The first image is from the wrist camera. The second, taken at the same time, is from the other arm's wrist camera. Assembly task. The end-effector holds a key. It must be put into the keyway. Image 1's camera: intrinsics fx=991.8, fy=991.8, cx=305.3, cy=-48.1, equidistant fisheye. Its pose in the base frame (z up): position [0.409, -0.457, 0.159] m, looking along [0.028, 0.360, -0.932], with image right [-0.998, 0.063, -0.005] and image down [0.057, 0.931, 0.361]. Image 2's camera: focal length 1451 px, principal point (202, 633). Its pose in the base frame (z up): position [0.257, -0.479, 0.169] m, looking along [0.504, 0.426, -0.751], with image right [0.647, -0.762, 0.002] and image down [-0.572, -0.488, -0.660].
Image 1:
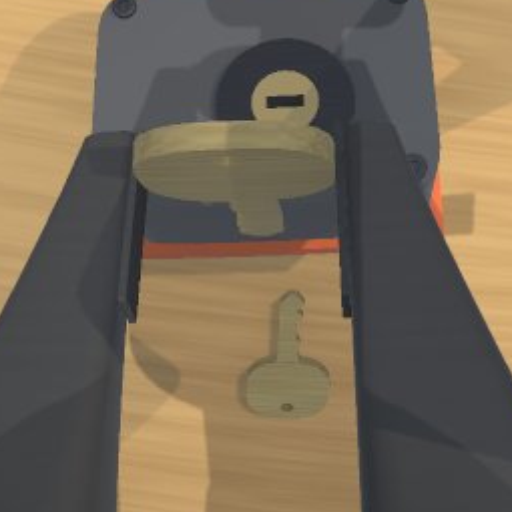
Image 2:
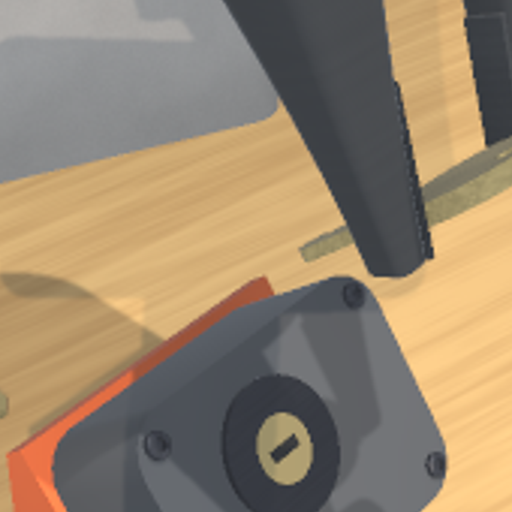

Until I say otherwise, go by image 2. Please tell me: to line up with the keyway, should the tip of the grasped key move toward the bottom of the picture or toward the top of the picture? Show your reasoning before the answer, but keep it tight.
Leading end at (305, 252), keyway at (284, 448)
Gap along the axis ≈ 24.8 mm
Pushed straight in, it lands at (212, 285)
Its miss has a component of 176.7 px toward the top of the picture
Scale that way ≈ 5.65 px/mm
Offset = 176.7 / 5.65 = 31.3 mm
Answer: Down
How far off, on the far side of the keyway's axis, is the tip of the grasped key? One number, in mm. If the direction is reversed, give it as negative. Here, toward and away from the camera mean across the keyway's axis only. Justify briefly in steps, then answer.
Image 2: leading end at (305, 252), keyway at (284, 448)
Image 1: leading end at (262, 228), keyway at (285, 101)
Let g be the gap along the axis, d the offset away from image 2's camera, and s the offset downward in image 2
s ≈ -31.3 mm
In image 2 it looks 9.0 mm out along the axis: 0.66 g + 0.75 d + 0.07 s = 9.0
In image 1 it looks -7.3 mm across the axis (right is positive): -0.9 d + 0.43 s = -7.3
Solving: g = 24.7 mm, d = -6.8 mm
Answer: -6.8
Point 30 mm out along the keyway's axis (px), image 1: (272, 33)
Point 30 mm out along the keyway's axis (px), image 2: (401, 426)
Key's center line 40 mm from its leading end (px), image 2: (486, 174)
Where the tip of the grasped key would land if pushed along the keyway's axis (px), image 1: (275, 263)
